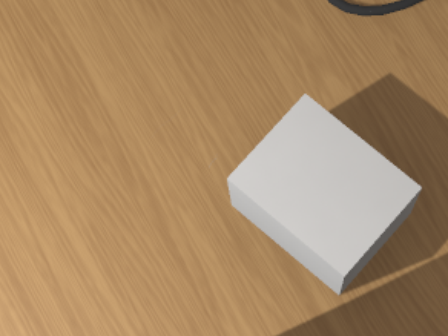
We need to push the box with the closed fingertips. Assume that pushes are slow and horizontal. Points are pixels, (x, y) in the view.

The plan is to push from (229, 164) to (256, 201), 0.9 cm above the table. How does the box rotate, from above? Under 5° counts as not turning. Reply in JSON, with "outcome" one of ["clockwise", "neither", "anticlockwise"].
{"outcome": "anticlockwise"}

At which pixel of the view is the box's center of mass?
(322, 196)

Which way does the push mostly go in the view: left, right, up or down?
down
